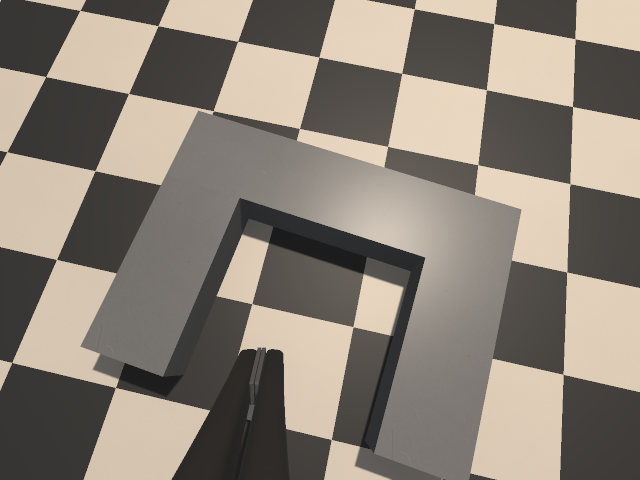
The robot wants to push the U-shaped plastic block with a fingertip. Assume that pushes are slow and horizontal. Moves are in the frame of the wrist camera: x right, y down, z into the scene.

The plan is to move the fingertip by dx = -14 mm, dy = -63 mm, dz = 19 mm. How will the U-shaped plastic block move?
It slides, and turns clockwise by about 20° (seen from above).

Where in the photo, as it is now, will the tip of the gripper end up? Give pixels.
[233, 178]

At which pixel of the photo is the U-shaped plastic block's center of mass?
[322, 258]

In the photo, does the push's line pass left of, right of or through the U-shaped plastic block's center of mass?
Left of it

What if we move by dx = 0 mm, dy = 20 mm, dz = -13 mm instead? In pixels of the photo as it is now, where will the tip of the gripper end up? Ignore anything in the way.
[256, 435]
